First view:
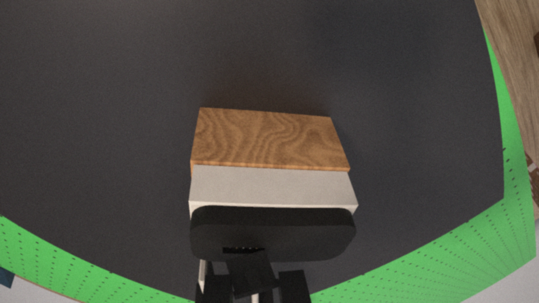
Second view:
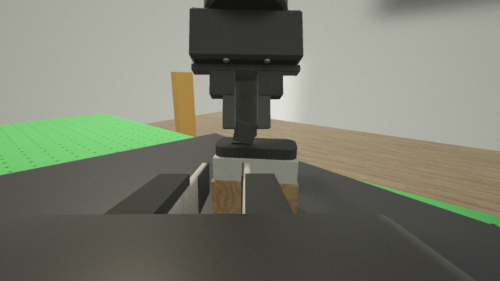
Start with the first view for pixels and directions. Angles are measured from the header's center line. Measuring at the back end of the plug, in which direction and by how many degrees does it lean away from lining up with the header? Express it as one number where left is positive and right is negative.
-14°

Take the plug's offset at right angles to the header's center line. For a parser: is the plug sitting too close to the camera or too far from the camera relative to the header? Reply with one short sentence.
It is too far from the camera.

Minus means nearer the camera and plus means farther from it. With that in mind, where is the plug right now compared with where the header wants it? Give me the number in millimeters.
+2 mm

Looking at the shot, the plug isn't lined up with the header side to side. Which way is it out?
Right

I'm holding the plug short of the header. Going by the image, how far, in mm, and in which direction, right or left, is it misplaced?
1 mm, right

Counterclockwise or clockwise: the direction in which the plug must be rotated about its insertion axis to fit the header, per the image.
clockwise
